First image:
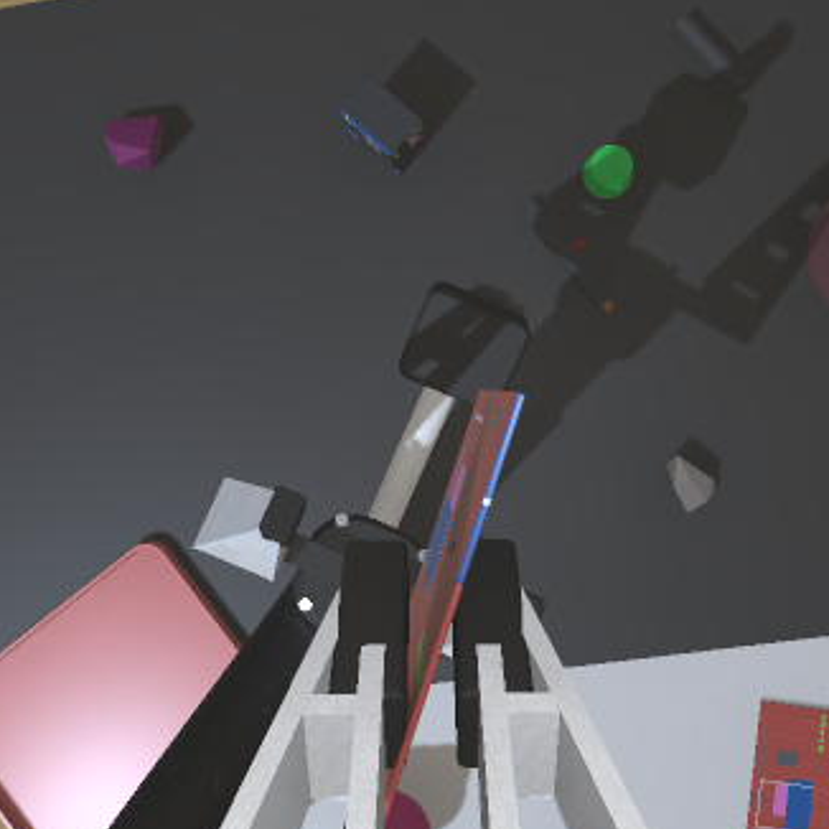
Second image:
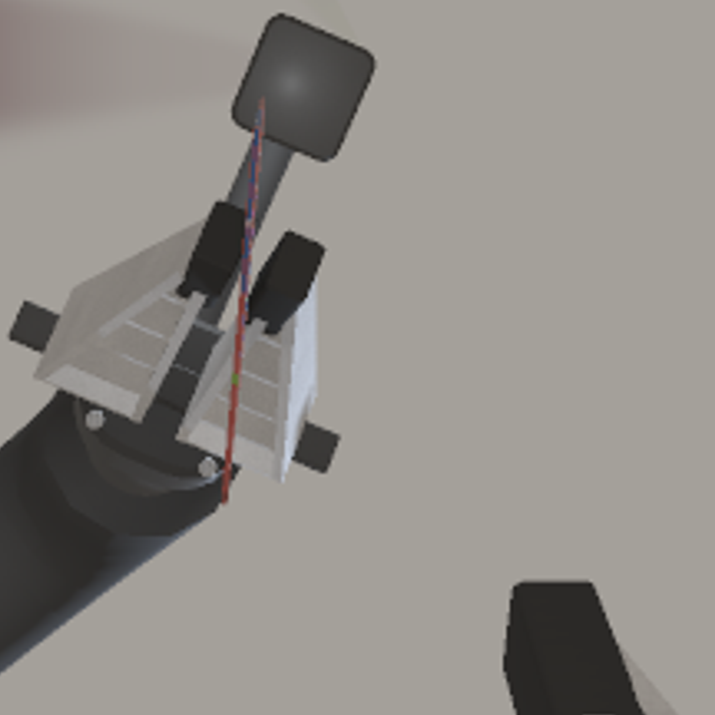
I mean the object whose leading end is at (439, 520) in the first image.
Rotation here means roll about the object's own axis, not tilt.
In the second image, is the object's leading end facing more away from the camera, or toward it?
toward
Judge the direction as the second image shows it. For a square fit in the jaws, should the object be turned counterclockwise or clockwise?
clockwise
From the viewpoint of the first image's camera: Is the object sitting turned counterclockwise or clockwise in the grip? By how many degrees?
18.8 deg clockwise
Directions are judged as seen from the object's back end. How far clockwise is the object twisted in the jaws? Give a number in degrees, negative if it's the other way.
18.8
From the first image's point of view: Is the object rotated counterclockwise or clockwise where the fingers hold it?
clockwise
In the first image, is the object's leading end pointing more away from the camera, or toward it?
away
